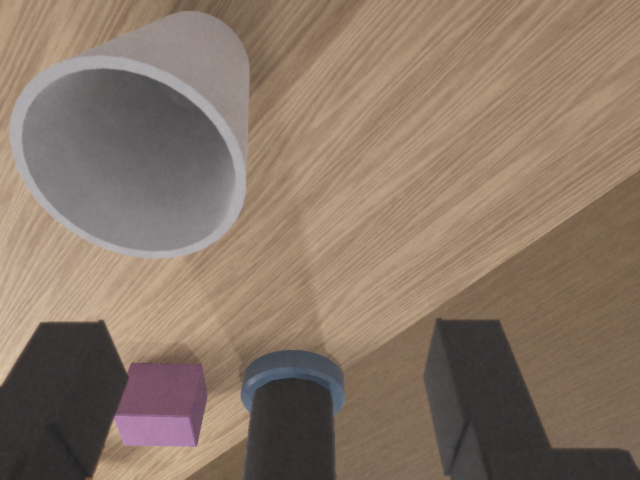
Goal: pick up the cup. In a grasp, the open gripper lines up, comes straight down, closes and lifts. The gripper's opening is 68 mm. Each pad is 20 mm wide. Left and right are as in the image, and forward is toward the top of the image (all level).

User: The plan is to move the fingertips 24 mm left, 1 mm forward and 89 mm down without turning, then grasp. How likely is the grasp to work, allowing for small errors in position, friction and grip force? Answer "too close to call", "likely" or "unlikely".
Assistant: likely

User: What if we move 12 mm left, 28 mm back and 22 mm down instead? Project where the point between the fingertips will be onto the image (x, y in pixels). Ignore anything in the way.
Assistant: (244, 347)

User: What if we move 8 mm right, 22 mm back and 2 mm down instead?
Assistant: (312, 397)

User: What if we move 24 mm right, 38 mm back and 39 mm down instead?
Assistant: (362, 327)
